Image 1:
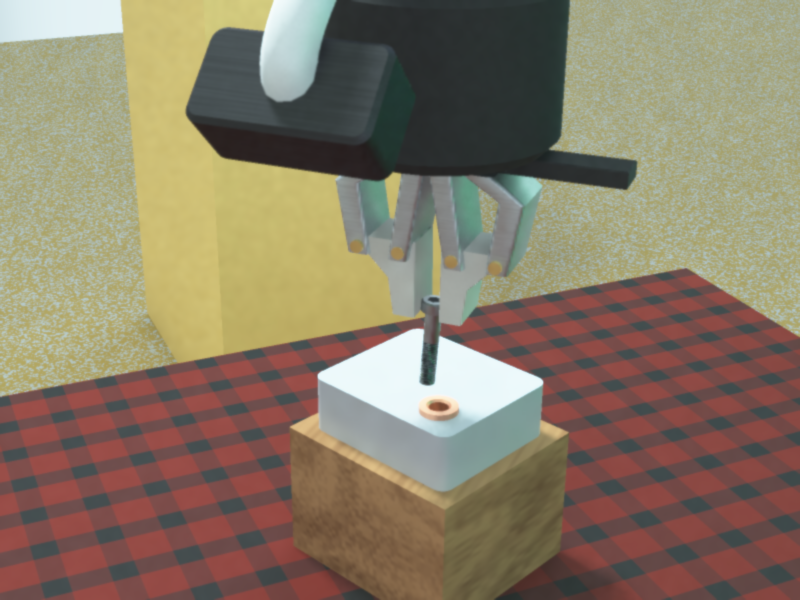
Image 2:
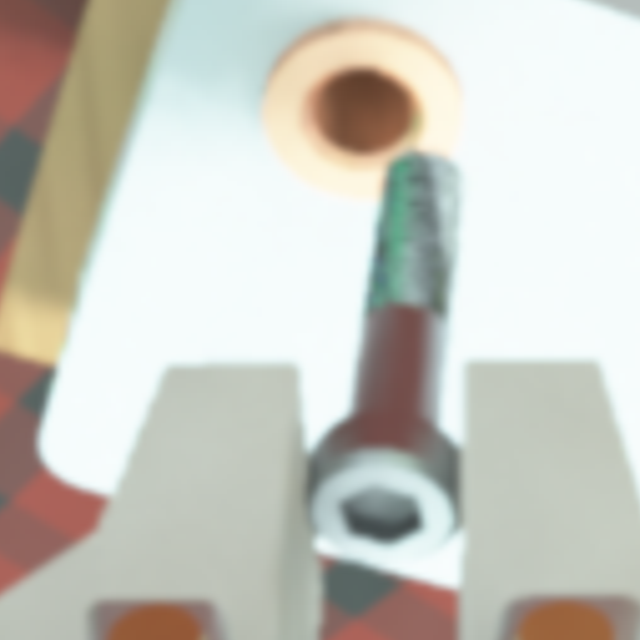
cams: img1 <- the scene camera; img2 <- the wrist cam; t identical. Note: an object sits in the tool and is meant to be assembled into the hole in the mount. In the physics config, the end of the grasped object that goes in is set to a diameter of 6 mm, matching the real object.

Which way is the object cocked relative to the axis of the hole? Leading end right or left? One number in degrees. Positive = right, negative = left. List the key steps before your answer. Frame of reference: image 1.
Leading end at (426, 382)
30 mm back along its center line: (434, 305)
If it were straight, that would be at (428, 306)
The difference has a component of 5.8 px right
At about 2.88 px/mm, that's 5.8 / 2.88 = 2.0 mm
Its back end leans asin(2.0 / 30) = 4° that way, so its leading end points left
=> -4
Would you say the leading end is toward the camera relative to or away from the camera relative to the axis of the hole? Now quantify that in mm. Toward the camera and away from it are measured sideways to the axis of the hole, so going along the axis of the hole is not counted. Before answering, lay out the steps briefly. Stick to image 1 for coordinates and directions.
Image 1: leading end at (426, 382), hole at (438, 405)
Image 2: leading end at (423, 179), hole at (362, 119)
Let g be the gap along the axis, d the offset away from image 1's camera, and s the offset to the right in image 1
s ≈ -4.4 mm
In image 1 it looks 7.9 mm out along the axis: 0.87 g + 0.5 d = 7.9
In image 2 it looks 3.8 mm out along the axis: 0.53 g + 0.76 d + 0.37 s = 3.8
Solving: g = 8.3 mm, d = 1.4 mm
=> Away, 1.4 mm
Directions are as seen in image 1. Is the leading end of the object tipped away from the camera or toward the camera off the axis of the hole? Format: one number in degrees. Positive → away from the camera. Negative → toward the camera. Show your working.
If it were straight, the object would be seen about 61° from end-on
It's seen about 63° from end-on
Its back end leans 63 - 61 = 2° away from the camera, so its leading end points toward the camera
=> -2
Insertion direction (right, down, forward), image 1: [-0.01, 0.91, 0.42]
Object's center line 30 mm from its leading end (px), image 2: (385, 487)
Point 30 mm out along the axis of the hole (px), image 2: (340, 381)
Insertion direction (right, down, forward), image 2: [-0.01, -0.72, 0.70]
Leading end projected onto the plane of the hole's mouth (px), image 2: (426, 116)
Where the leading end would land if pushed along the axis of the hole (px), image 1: (426, 402)
